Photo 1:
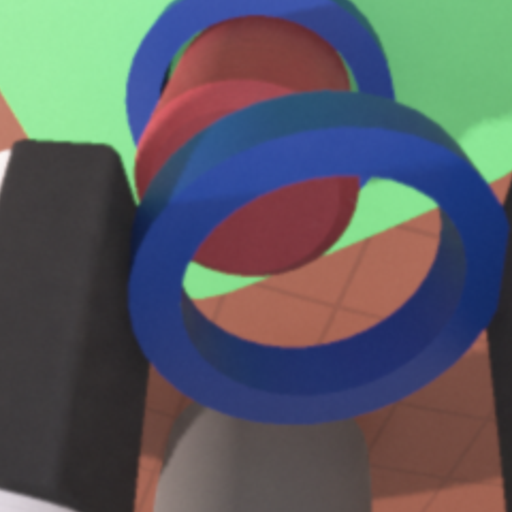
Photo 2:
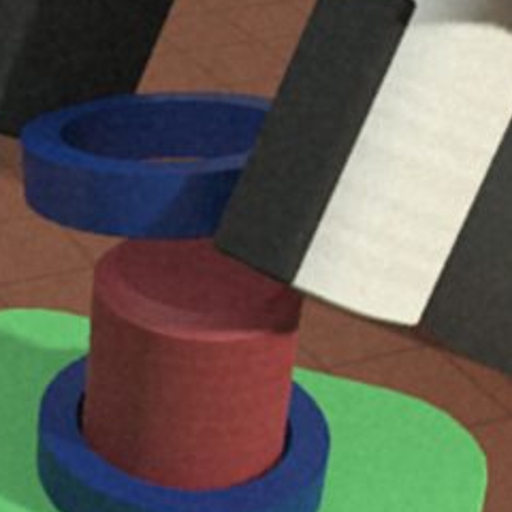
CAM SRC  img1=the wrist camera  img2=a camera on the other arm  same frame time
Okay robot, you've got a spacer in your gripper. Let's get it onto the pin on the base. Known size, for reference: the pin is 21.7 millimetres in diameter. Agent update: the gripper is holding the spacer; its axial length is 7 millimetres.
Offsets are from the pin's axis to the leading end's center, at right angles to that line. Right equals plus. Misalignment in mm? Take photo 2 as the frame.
-3 mm

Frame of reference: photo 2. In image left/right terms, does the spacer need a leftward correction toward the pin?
No

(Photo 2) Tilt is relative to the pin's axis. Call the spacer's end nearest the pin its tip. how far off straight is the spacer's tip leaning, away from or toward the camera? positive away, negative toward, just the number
-10°

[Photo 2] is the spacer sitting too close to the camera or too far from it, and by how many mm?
too far from the camera, 6 mm

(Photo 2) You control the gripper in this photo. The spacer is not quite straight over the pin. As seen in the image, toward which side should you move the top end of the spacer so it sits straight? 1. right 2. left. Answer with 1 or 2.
1

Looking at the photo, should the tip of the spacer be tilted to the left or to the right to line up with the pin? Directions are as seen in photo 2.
To the left.

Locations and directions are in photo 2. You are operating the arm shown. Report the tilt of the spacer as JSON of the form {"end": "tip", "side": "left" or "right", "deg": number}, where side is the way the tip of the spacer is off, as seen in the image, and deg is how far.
{"end": "tip", "side": "right", "deg": 7}
